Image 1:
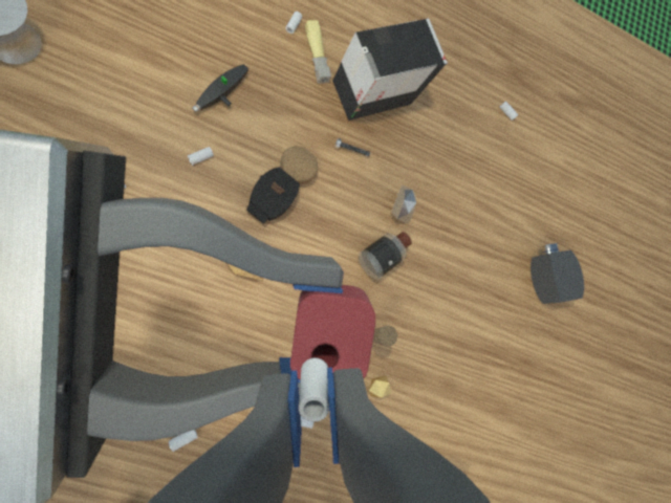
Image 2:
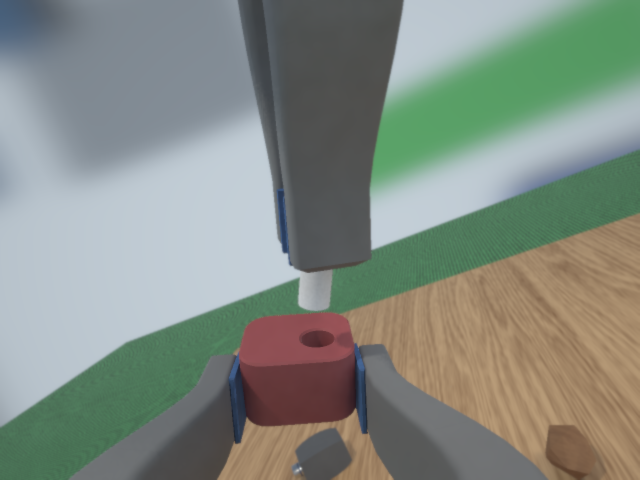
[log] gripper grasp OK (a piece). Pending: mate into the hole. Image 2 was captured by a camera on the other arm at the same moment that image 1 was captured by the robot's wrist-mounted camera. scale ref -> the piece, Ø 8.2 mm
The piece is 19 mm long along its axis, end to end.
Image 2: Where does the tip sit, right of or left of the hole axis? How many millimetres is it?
0.5 mm left

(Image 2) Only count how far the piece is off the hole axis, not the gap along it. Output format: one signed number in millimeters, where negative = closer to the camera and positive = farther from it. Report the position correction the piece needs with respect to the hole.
3.5

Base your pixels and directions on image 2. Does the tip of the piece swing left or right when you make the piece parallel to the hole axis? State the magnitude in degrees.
7 degrees right

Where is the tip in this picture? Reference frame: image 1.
(314, 370)

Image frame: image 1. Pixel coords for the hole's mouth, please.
(325, 357)

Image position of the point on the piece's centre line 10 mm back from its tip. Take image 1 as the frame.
(314, 389)

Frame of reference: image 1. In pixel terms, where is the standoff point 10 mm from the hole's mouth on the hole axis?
(325, 370)

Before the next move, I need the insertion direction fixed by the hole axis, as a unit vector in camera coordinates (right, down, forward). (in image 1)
[-0.04, -0.15, 0.99]

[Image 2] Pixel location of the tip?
(313, 303)

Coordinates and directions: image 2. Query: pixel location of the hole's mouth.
(317, 337)

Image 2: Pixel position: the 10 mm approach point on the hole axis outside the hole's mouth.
(315, 304)

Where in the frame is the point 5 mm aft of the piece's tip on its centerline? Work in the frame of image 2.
(315, 286)

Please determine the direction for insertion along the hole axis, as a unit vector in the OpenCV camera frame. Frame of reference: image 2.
[0.05, 0.95, 0.30]

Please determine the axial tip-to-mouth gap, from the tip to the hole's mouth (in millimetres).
12.0

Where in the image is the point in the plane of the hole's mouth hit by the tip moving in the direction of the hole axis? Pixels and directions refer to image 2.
(316, 344)

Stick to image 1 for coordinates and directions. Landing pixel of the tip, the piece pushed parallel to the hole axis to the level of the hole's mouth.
(314, 355)
